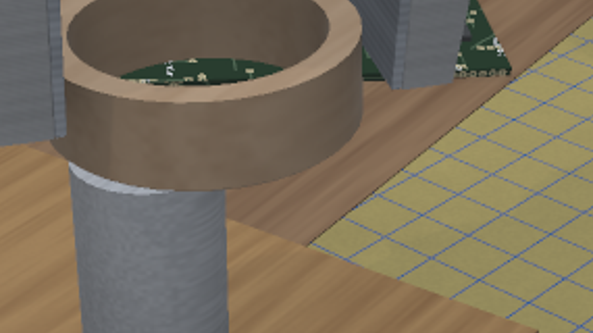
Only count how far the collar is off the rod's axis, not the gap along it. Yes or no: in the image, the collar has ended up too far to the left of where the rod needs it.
No
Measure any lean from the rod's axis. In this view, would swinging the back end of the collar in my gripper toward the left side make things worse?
Yes
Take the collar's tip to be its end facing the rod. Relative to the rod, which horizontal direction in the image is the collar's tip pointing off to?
Right
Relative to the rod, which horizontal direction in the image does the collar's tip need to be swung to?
Left
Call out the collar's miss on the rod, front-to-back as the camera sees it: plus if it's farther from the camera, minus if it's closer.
-12 mm
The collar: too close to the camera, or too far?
Too close
